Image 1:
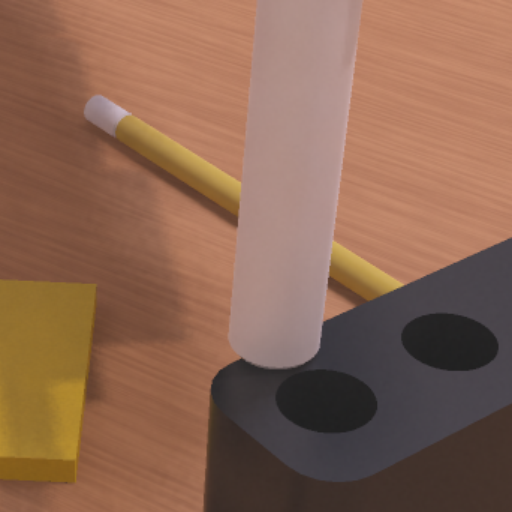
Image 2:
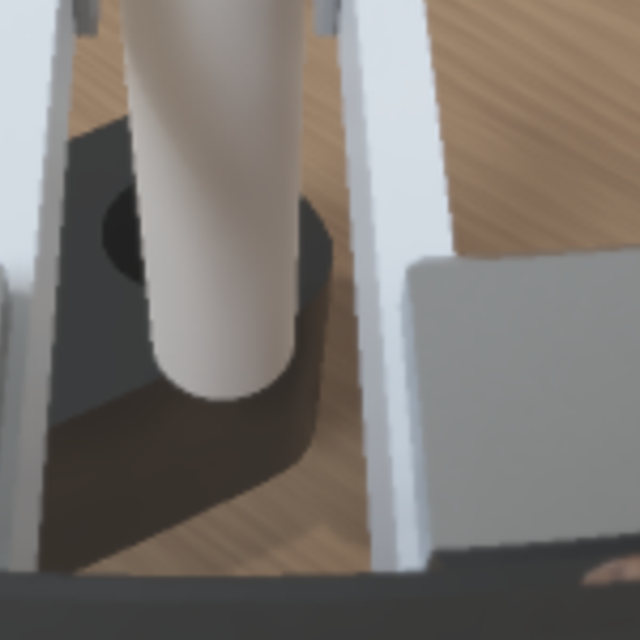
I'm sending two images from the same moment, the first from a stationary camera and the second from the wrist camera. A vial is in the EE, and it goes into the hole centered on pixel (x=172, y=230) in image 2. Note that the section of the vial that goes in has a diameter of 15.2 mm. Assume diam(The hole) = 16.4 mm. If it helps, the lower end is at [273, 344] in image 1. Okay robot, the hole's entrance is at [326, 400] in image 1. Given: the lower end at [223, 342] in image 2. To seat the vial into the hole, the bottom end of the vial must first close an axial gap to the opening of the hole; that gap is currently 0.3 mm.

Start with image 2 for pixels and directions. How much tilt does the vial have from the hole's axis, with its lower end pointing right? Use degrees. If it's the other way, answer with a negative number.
0.9
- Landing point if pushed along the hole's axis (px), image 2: [223, 344]
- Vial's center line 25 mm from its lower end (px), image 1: [287, 216]
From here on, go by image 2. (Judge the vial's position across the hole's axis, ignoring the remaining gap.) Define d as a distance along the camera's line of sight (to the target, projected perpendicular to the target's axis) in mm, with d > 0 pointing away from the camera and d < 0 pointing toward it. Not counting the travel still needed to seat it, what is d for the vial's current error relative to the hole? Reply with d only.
-15.4
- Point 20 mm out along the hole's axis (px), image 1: [337, 298]
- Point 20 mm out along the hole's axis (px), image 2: [168, 132]
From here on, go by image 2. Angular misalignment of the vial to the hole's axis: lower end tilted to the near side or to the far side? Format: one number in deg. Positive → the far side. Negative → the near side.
0.0
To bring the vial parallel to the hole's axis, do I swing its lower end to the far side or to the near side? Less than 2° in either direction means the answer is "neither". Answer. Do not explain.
neither
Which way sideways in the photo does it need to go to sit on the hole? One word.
left
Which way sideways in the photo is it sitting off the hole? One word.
right
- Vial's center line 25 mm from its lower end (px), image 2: [219, 225]
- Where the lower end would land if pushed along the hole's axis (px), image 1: [273, 345]
